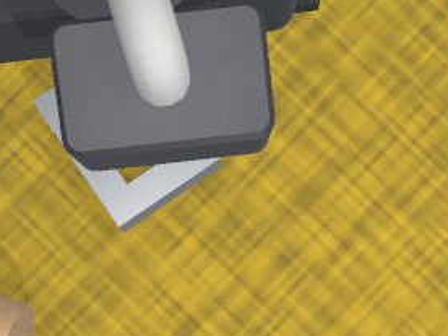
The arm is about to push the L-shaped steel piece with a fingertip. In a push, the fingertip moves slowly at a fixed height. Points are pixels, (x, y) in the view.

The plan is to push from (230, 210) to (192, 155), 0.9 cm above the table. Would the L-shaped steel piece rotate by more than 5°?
Yes.
